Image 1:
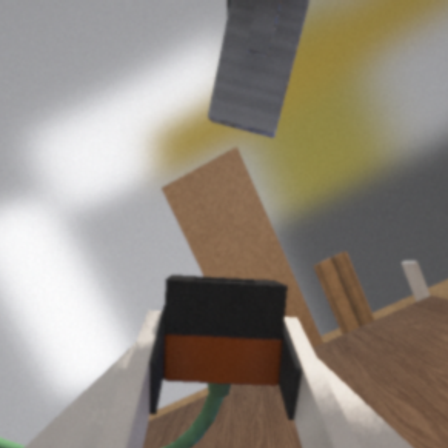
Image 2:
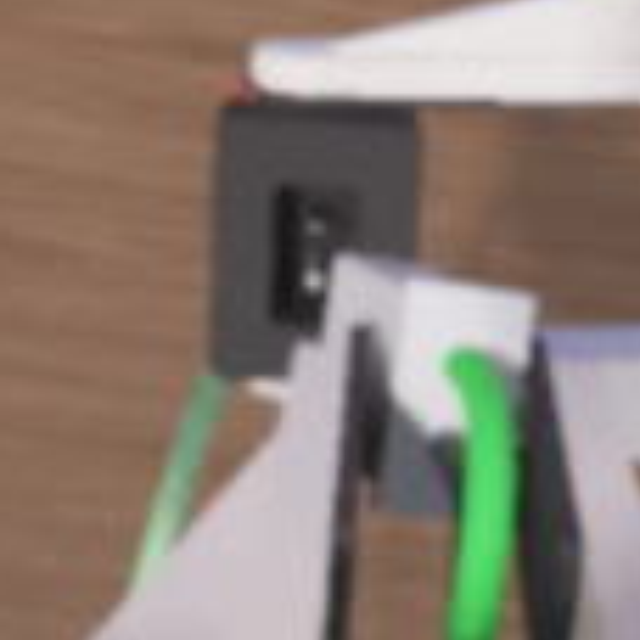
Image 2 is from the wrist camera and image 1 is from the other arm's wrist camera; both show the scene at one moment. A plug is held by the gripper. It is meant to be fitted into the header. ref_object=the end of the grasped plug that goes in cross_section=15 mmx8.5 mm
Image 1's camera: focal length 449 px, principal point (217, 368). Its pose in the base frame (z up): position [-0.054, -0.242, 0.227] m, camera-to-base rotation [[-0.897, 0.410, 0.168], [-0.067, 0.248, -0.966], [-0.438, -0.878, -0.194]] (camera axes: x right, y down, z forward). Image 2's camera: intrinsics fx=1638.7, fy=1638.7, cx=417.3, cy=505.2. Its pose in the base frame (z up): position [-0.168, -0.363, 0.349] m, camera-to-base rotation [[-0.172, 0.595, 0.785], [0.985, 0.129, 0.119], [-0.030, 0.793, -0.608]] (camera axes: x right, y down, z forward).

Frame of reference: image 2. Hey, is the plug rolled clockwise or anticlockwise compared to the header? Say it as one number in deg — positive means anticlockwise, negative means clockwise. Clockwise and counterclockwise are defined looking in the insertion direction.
-6

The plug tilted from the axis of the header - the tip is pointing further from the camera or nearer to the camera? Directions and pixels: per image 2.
further

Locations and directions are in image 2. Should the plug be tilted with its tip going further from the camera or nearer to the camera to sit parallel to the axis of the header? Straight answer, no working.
nearer

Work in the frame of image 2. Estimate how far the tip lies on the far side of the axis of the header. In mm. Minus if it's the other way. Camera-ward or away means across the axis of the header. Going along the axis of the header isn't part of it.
-1.0

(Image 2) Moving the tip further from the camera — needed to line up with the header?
yes

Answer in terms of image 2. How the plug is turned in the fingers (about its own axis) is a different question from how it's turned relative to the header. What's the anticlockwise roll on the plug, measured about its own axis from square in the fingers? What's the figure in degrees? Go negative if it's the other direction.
-5

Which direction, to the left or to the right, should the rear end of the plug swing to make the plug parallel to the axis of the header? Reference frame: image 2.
left

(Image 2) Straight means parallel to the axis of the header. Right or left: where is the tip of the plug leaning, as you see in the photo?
left
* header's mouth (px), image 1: (225, 279)
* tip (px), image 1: (241, 128)
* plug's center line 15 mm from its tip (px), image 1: (259, 49)
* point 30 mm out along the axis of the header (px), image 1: (232, 149)
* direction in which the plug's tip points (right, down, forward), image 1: [-0.23, 0.89, 0.39]
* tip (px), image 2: (371, 346)
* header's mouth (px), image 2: (314, 258)
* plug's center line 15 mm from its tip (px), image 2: (410, 374)
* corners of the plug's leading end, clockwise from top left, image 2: (336, 253), (432, 266), (405, 435), (311, 425)
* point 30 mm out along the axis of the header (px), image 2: (313, 347)
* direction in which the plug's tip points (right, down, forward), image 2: [-0.23, -0.24, 0.94]
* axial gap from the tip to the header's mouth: 33.4 mm
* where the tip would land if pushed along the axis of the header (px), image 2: (361, 246)
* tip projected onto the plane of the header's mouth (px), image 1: (232, 281)

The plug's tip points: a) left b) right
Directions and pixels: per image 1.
a

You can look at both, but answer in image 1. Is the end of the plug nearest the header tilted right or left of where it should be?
left
